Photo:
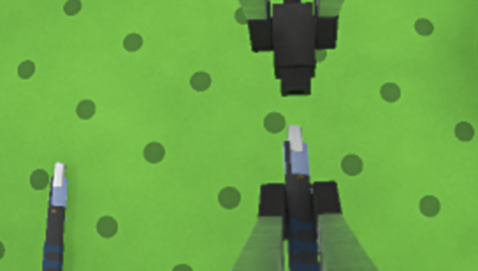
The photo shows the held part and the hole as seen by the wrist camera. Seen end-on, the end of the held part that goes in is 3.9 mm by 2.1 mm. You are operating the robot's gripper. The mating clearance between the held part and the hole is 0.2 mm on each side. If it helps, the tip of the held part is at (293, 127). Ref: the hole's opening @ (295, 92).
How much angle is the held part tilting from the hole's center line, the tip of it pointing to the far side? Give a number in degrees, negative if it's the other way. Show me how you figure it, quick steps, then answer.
If it were straight, the held part would be seen about 71° from end-on
It's seen about 54° from end-on
Its back end leans 71 - 54 = 17° to the near side, so its tip points to the far side
Answer: 17
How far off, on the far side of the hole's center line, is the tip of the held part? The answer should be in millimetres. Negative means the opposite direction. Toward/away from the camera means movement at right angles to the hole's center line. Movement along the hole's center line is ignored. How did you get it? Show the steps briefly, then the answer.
Tip at (293, 127), hole at (295, 92)
Gap along the axis ≈ 10.4 mm
Pushed straight in, it lands at (292, 88)
Its miss has a component of 3.9 px to the near side
Scale that way ≈ 1.49 px/mm
Offset = 3.9 / 1.49 = 2.6 mm
Answer: -2.6
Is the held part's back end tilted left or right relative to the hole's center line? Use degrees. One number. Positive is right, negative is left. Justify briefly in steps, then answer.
Tip at (293, 127)
30 mm back along its center line: (302, 239)
If it were straight, that would be at (299, 250)
The difference has a component of 3.4 px right
At about 4.49 px/mm, that's 3.4 / 4.49 = 0.8 mm
Its back end leans asin(0.8 / 30) = 2° that way, so its tip points left
Answer: 2
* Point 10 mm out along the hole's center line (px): (297, 129)
